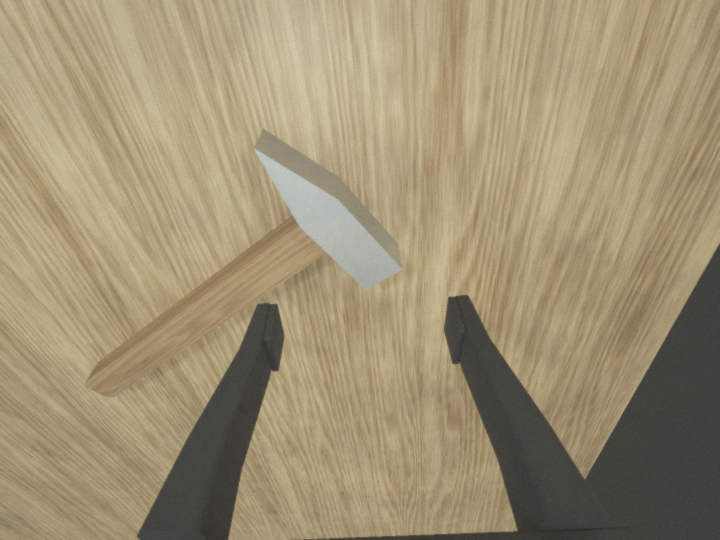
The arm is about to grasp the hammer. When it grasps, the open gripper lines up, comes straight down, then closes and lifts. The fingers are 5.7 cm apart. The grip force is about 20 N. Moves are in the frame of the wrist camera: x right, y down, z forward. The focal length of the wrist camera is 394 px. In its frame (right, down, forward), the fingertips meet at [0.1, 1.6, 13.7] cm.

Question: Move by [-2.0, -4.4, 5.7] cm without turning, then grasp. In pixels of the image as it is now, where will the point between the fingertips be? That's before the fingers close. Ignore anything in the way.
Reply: [321, 213]

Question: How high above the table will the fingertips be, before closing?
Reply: 1.5 cm

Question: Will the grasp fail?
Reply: No
